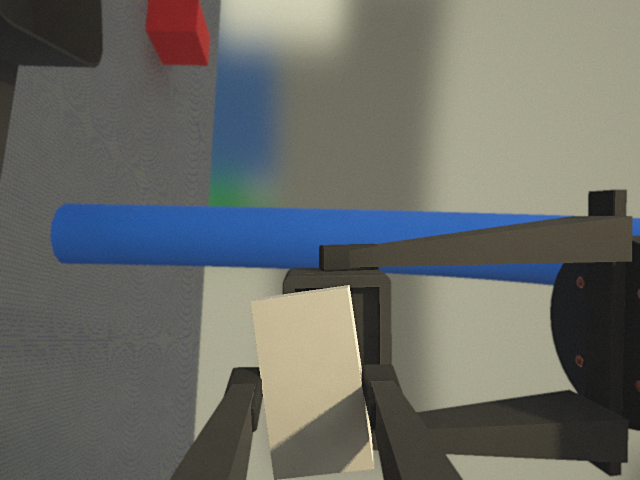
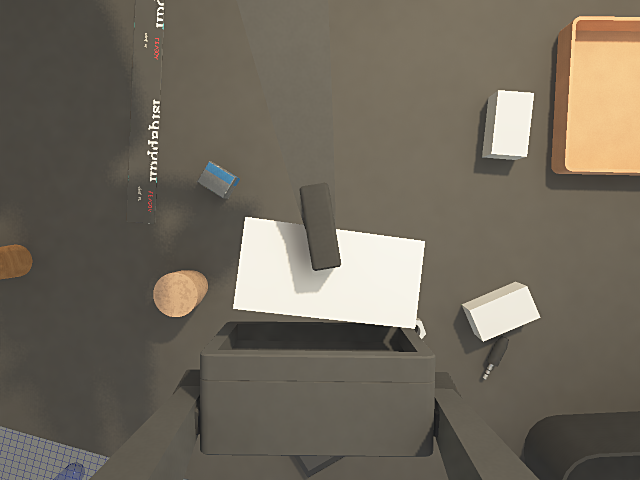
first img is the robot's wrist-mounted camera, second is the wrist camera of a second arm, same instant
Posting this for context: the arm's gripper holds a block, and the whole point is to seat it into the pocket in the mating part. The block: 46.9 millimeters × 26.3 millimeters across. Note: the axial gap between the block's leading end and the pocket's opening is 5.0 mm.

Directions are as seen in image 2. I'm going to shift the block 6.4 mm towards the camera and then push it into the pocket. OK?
No. Swing the block's rear end 6° left and 6° towards the camera, pivoting on its leading end. Twist it 8° clockwise, as seen from its rear end. Then make that move, and guide it straight in.
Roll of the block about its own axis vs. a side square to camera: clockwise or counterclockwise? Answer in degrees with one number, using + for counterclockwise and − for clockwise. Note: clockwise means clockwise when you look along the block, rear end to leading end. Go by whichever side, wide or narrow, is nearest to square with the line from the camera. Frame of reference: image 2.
9
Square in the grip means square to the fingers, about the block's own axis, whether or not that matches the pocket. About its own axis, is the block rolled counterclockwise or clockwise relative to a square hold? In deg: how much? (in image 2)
Counterclockwise, 7°
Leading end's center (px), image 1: (318, 365)
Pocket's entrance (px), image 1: (338, 361)
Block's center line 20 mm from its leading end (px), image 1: (312, 380)
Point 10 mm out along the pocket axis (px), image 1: (340, 371)
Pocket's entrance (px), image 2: (317, 336)
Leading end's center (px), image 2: (319, 313)
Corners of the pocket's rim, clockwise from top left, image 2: (237, 323), (398, 325), (417, 351), (217, 349)
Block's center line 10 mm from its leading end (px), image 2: (323, 277)
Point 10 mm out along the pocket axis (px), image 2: (318, 299)
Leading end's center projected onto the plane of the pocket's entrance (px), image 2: (319, 330)
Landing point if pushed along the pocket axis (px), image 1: (318, 360)
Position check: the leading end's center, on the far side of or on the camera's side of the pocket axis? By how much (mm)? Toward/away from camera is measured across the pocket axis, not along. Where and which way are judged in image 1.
Camera's side, 1.0 mm
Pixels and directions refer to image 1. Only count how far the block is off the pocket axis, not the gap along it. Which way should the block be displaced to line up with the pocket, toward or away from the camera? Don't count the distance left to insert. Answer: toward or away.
away
